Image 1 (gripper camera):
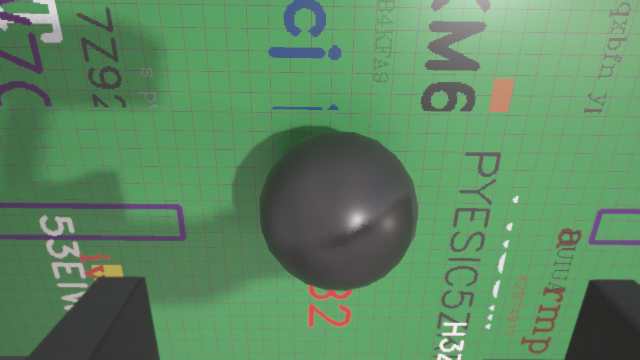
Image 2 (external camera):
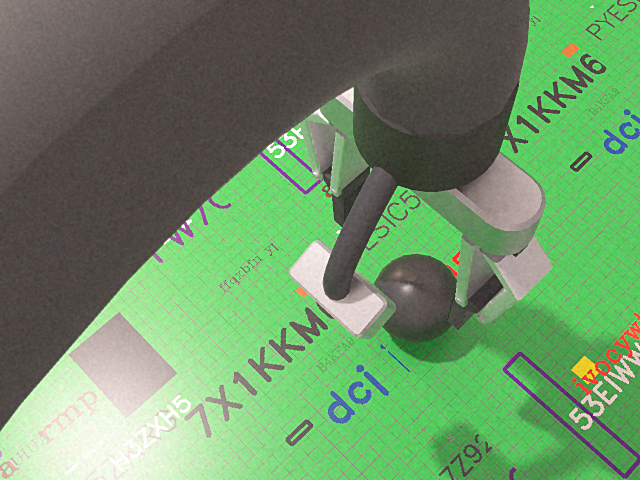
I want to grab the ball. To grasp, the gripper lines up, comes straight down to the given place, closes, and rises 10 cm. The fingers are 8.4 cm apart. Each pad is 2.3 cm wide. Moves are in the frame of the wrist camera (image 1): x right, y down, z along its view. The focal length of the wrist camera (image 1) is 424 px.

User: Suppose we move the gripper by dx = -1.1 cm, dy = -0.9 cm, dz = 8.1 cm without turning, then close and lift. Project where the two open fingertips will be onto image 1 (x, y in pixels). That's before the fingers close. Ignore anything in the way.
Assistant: (206, 231) and (421, 233)

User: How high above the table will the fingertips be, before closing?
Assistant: 3.2 cm

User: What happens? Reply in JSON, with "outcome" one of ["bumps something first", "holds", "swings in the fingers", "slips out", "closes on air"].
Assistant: {"outcome": "holds"}

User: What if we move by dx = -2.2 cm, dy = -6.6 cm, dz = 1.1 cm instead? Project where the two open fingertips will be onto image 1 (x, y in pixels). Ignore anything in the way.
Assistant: (76, 14) and (448, 19)

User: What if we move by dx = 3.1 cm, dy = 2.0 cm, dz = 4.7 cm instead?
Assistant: (313, 336) and (584, 337)

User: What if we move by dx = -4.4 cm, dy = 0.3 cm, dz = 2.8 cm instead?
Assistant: (26, 301) and (344, 303)

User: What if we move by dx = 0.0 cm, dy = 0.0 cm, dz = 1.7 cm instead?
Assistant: (181, 299) and (532, 302)
